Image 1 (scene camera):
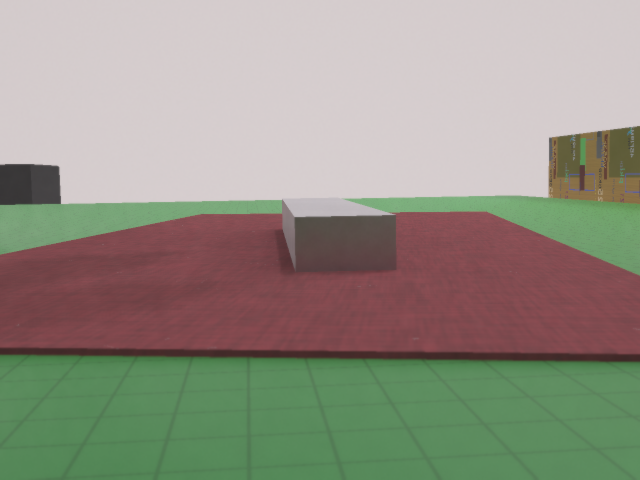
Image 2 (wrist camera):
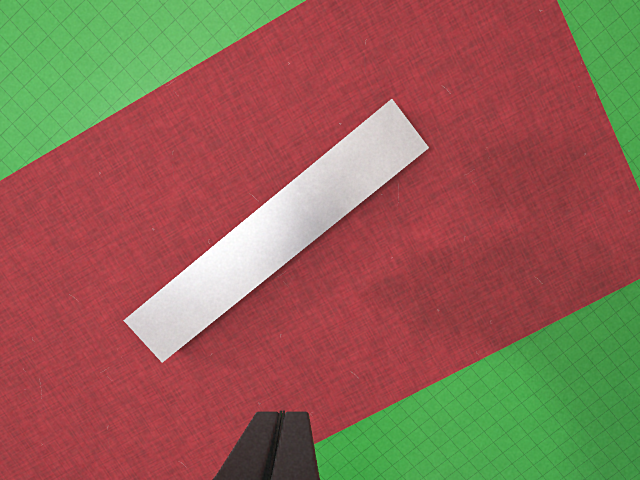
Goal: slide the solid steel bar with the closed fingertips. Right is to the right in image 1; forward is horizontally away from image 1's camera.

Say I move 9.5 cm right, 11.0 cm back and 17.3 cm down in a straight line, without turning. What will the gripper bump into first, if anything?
Nothing
